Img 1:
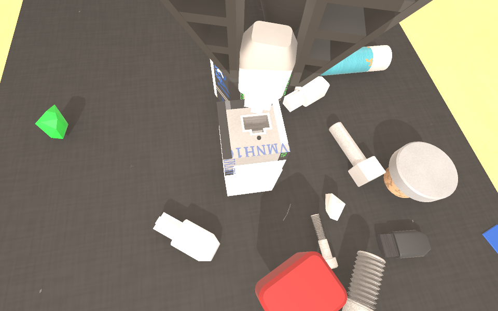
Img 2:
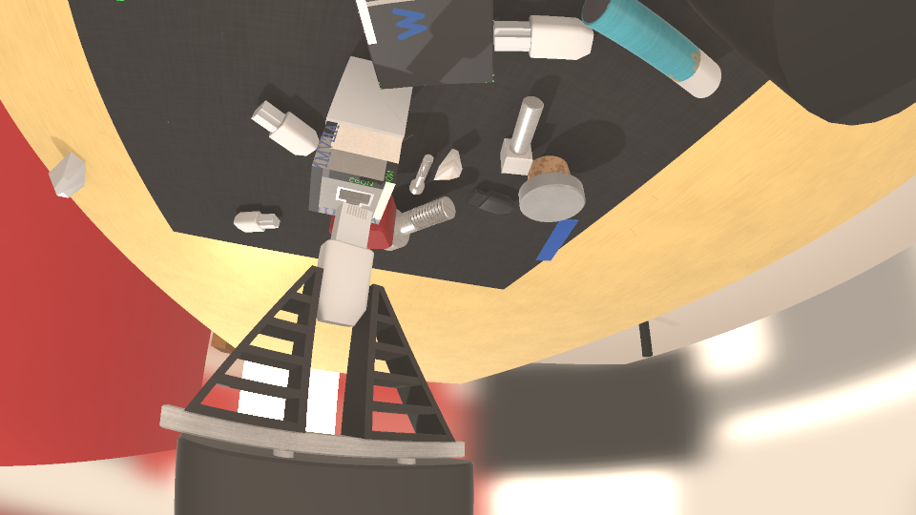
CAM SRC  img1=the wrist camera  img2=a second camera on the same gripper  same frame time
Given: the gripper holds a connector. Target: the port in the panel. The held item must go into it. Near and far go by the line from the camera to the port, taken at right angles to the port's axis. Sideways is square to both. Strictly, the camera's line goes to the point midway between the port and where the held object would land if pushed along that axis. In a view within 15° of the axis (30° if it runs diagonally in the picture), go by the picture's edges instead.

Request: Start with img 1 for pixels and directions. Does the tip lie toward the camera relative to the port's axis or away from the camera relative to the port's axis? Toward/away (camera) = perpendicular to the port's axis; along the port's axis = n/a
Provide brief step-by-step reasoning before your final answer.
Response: Img 1: tip at x=257, y=102, port at x=256, y=122
Img 2: tip at x=354, y=209, port at x=354, y=196
Let g be the gap along the axis, d the offset away from img 1's camera, and s the offset to the right in img 1
s ≈ -0.5 mm
In img 1 it looks 9.0 mm out along the axis: 0.52 g + 0.86 d = 9.0
In img 2 it looks 4.4 mm out along the axis: 0.83 g - 0.53 d + 0.16 s = 4.4
Solving: g = 8.7 mm, d = 5.2 mm
So: Away

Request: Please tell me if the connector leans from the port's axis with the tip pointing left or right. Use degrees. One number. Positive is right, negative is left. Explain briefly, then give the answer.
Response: Tip at x=257, y=102
30 mm back along its center line: x=266, y=59
If it were straight, that would be at x=264, y=49
The difference has a component of 3.3 px right
At about 2.98 px/mm, that's 3.3 / 2.98 = 1.1 mm
Its tail end leans asin(1.1 / 30) = 2° that way, so its tip points left
So: -2

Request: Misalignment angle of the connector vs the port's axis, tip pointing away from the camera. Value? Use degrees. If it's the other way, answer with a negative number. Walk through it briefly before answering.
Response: Tip at x=257, y=102
30 mm back along its center line: x=266, y=59
If it were straight, that would be at x=264, y=49
The difference has a component of 8.6 px toward the camera
At about 2.24 px/mm, that's 8.6 / 2.24 = 3.8 mm
Its tail end leans asin(3.8 / 30) = 7° that way, so its tip points away from the camera
So: 7

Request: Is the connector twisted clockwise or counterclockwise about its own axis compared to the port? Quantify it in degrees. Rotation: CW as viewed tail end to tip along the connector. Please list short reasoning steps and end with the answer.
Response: Across its tip, its midline runs from x=245, y=100 to x=270, y=104
Matched to the port, that would run from x=245, y=103 to x=270, y=101
So it's rolled about 16° clockwise
So: Clockwise, 16 degrees
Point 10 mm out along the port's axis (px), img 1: x=257, y=110
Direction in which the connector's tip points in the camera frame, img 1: [-0.06, 0.26, 0.96]
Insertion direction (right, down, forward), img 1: [-0.05, 0.39, 0.92]
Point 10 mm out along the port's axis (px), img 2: x=350, y=218
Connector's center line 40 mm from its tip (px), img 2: x=336, y=319
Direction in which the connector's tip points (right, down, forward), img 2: [0.07, -0.95, 0.32]
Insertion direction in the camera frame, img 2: [0.02, -0.90, 0.43]
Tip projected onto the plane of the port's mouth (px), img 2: x=358, y=189
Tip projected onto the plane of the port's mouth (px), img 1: x=256, y=112

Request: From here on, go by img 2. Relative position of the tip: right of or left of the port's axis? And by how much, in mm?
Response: Right, 1.1 mm

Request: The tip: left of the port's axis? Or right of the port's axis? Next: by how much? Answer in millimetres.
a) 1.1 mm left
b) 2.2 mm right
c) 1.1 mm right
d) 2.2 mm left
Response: c
